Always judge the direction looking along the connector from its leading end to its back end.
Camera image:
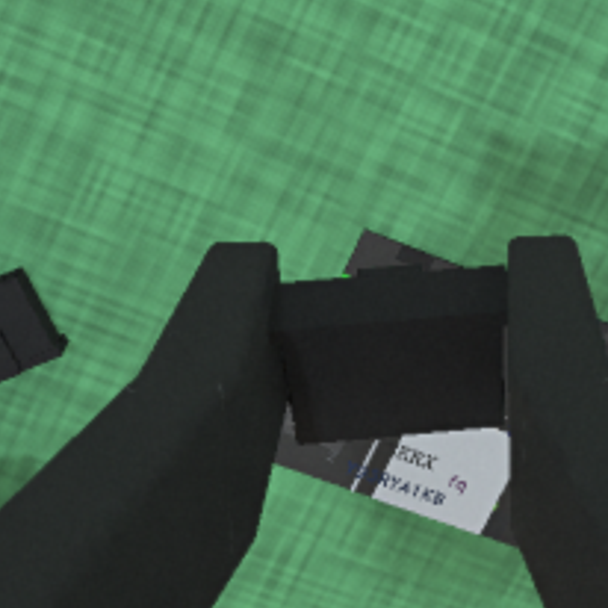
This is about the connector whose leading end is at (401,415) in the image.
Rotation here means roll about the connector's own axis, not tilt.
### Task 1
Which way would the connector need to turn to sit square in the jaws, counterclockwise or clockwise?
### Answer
Counterclockwise
